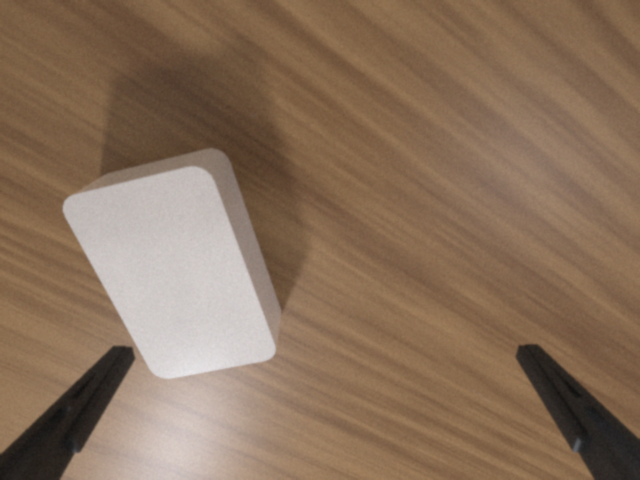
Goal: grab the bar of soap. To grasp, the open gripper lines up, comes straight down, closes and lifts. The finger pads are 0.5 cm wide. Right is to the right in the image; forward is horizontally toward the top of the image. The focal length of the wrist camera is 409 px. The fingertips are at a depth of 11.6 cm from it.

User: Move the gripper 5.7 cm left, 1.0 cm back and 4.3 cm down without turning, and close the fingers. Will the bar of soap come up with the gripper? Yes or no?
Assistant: No

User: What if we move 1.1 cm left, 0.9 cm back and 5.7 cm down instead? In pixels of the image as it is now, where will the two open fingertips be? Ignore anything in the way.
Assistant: (169, 275) and (426, 274)

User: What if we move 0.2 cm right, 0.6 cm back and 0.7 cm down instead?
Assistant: (153, 351) and (507, 349)

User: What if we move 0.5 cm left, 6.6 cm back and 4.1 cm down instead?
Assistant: (191, 404) and (434, 403)

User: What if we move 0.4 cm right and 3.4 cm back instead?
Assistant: (168, 434) and (507, 433)

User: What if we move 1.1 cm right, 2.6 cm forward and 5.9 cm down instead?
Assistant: (214, 196) and (495, 194)

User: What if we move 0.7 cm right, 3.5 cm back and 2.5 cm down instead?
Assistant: (199, 379) and (487, 378)

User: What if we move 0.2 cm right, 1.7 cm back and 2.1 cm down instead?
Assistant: (174, 347) and (484, 346)
